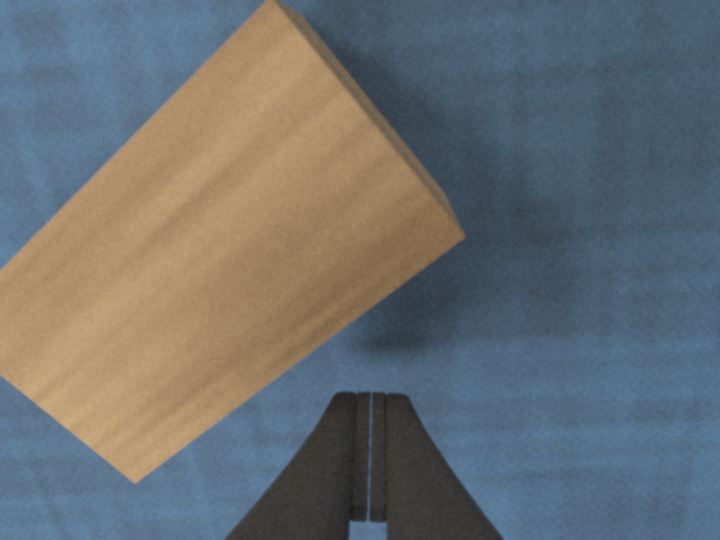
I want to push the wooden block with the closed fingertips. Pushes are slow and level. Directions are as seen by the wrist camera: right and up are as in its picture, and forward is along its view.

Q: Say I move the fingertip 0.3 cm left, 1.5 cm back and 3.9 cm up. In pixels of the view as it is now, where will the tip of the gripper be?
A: (352, 170)

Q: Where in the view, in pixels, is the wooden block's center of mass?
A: (216, 254)

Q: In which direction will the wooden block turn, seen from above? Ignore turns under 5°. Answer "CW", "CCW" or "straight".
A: CCW
